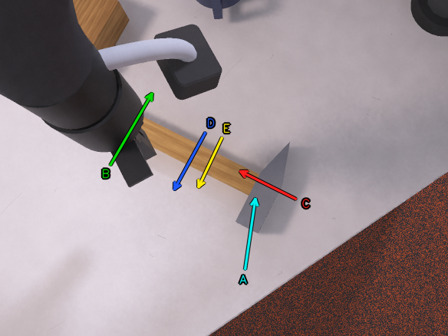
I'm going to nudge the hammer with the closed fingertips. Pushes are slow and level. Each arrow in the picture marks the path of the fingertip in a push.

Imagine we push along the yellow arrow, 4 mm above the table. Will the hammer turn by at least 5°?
Yes
